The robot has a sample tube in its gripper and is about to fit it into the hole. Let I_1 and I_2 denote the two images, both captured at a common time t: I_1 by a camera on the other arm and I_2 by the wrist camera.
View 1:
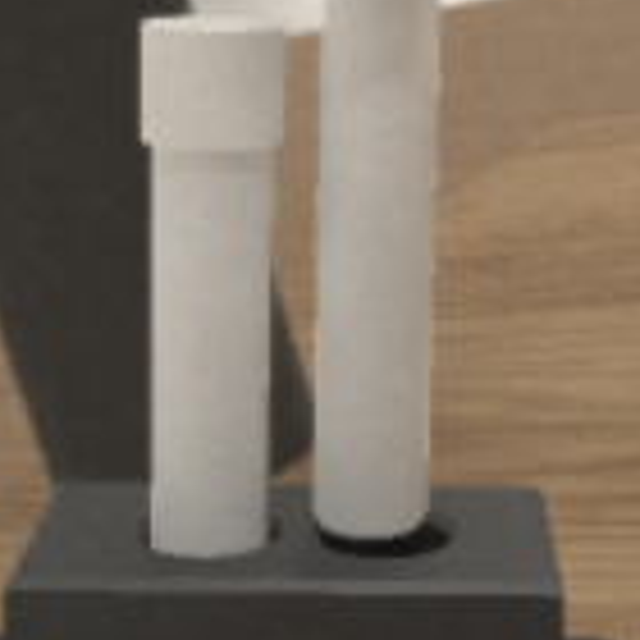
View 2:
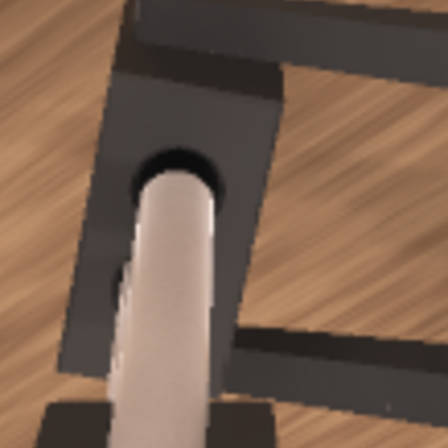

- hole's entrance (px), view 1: (384, 530)
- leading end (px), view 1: (370, 518)
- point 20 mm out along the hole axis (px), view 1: (389, 302)
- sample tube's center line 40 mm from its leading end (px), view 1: (380, 53)
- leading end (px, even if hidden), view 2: (176, 202)
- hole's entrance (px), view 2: (177, 190)
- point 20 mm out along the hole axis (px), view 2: (172, 261)
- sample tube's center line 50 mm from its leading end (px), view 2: (160, 413)
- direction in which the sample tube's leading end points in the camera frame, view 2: [-0.02, -0.28, 0.96]
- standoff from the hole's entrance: 1 mm
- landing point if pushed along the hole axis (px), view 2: (176, 199)
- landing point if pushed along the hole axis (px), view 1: (369, 530)
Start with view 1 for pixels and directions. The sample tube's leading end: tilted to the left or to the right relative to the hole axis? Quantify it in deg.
0 degrees
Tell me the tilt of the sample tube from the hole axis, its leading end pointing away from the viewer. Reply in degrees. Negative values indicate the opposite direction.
0
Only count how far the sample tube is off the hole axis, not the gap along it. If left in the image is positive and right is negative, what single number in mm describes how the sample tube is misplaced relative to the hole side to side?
+1 mm
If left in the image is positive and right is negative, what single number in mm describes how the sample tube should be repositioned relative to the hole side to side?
-1 mm
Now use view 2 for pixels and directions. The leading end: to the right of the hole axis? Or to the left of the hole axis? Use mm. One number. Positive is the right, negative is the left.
0
